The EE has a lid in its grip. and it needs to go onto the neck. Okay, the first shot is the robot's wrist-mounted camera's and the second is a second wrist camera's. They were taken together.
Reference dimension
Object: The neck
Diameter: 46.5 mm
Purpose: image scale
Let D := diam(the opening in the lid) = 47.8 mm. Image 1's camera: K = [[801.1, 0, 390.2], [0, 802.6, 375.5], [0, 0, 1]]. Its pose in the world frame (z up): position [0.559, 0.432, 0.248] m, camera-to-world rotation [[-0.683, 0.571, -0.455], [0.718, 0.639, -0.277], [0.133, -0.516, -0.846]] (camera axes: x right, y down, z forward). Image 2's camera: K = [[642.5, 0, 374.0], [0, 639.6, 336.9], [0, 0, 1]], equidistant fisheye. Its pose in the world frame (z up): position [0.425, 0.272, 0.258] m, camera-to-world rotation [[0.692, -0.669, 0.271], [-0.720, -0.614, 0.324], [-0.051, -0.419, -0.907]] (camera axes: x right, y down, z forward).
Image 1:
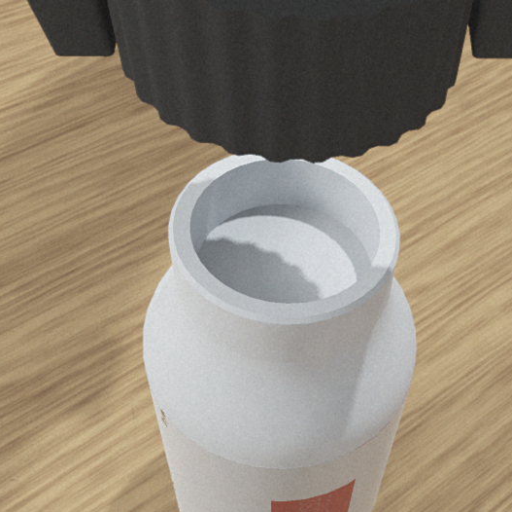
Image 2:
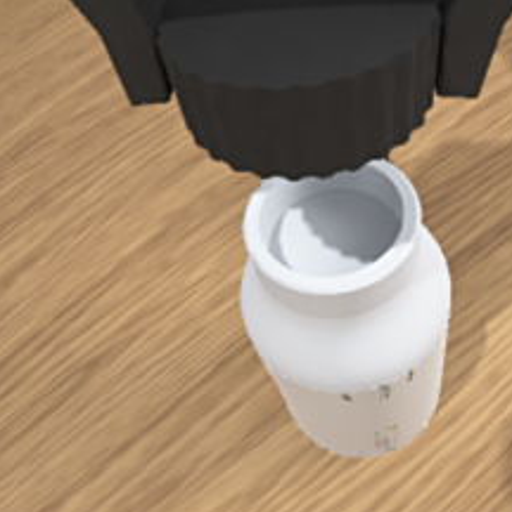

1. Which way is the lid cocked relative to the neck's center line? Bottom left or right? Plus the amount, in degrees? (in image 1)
Right, 2 degrees
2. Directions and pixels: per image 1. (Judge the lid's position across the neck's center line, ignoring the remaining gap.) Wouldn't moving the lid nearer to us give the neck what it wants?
No
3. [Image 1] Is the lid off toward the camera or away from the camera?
toward the camera
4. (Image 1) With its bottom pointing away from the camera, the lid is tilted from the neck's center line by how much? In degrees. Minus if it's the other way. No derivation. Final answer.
1
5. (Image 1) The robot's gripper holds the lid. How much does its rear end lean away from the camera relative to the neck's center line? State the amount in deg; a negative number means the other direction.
-1
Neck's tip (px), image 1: (286, 226)
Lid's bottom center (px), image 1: (292, 39)
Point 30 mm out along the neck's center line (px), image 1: (290, 108)
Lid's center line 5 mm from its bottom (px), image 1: (292, 11)
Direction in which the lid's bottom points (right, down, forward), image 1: [-0.10, 0.50, 0.86]
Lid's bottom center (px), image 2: (307, 85)
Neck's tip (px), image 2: (330, 213)
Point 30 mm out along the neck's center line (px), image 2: (315, 135)
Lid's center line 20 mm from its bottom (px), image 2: (297, 7)
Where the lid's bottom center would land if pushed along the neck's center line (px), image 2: (330, 210)
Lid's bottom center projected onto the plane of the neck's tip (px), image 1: (286, 231)
